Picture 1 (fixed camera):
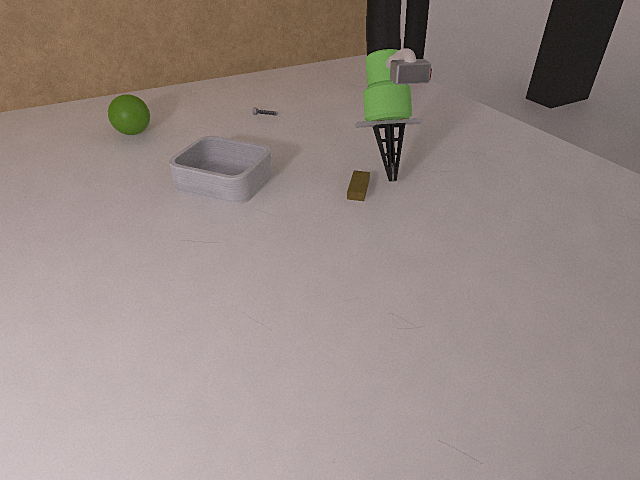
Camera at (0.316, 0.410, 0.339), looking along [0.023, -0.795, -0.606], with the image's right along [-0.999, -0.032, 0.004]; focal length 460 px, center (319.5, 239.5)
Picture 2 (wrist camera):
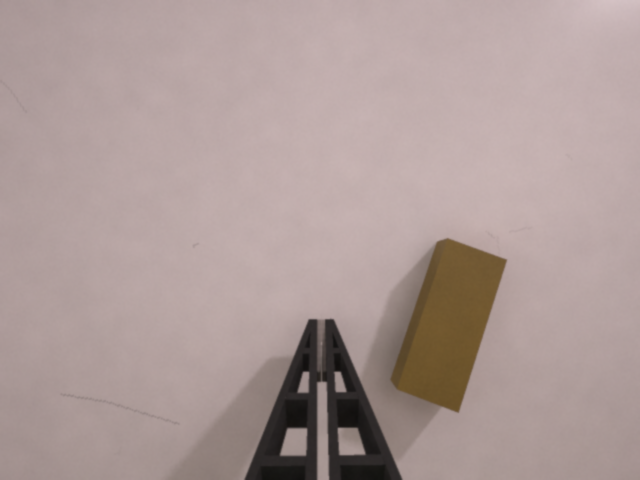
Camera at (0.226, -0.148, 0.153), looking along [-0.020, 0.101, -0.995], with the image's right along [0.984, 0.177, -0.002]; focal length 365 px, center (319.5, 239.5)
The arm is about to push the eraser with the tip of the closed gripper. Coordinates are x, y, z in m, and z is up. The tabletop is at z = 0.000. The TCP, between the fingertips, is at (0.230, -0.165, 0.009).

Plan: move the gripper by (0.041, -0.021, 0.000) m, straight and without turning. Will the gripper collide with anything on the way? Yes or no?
Yes

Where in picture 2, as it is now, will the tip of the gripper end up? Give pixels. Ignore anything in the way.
(418, 399)

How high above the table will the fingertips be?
0.009 m

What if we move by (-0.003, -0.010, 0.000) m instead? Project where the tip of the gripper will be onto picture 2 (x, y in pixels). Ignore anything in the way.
(308, 347)
